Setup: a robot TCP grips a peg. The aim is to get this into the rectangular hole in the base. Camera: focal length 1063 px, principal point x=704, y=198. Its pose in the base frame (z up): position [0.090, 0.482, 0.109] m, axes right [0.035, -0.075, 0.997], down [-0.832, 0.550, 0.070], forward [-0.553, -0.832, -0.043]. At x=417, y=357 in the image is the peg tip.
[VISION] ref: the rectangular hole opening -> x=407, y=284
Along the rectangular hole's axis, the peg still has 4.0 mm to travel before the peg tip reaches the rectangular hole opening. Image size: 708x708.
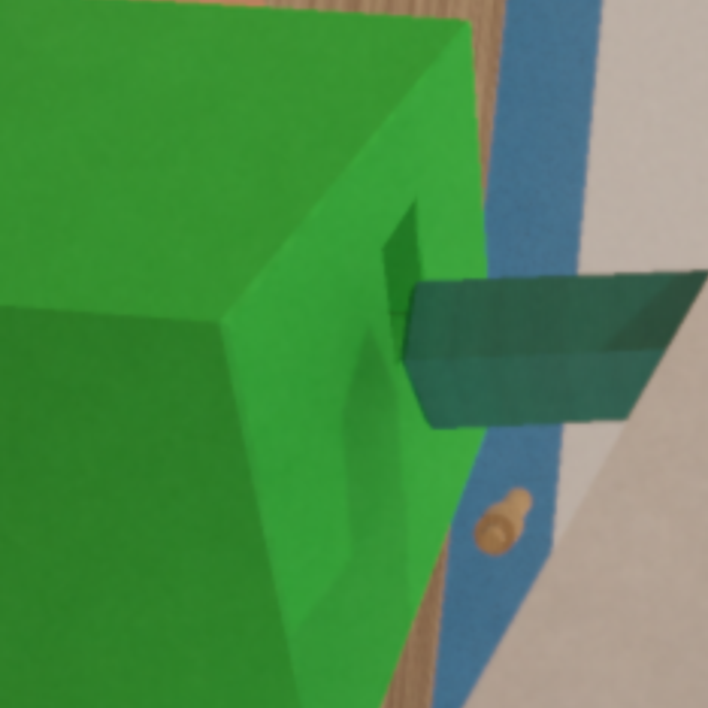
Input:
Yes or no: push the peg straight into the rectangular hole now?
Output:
No. Tilt the peg's rear end 7 degrees toward the bottom of the picture and 4 degrees toward the viewer, pivoting on its leading end. Turn it 21 degrees clockwise, as seen from its rear end. Shift the peg 6.2 mm toward the top of the picture and 7.6 mm away from the viewer. Then slide it straight in.
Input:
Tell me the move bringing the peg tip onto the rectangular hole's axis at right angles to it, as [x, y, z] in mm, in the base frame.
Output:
[-0.3, -9.8, 0.0]
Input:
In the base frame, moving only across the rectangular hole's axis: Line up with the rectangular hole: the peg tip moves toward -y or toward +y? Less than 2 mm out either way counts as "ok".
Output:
-y
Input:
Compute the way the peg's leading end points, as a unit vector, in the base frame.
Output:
[-0.04, 0.13, -0.99]
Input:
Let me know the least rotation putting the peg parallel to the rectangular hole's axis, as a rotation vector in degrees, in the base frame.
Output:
[-7, -2, 0]
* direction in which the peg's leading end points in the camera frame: [-1.00, 0.04, -0.04]
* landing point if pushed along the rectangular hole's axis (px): x=370, y=353
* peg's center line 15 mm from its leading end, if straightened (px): x=596, y=371
